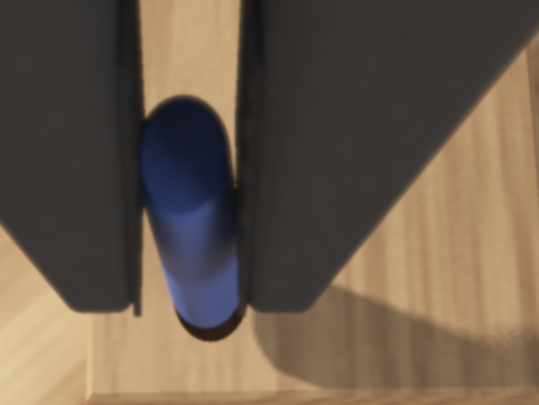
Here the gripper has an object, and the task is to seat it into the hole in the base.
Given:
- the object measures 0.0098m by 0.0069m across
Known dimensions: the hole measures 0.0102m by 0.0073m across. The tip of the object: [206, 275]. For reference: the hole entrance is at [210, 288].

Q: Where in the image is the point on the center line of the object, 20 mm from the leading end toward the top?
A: [192, 205]
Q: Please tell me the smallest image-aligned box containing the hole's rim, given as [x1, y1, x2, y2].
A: [171, 235, 250, 341]
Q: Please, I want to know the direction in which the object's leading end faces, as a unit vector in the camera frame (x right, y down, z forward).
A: [0.05, 0.36, 0.93]
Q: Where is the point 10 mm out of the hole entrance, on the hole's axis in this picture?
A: [204, 257]
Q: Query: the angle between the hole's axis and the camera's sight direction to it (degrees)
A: 15 deg
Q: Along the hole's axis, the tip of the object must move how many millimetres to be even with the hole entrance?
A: 4.4 mm
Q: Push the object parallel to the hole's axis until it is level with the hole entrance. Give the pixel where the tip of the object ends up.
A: [209, 288]
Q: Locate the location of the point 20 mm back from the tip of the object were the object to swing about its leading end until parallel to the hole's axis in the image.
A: [190, 205]
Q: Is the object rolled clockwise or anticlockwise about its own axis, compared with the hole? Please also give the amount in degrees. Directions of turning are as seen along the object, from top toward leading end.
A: 0 deg
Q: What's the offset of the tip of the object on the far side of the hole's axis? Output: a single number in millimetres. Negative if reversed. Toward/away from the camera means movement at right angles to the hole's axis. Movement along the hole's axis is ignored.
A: 0.0
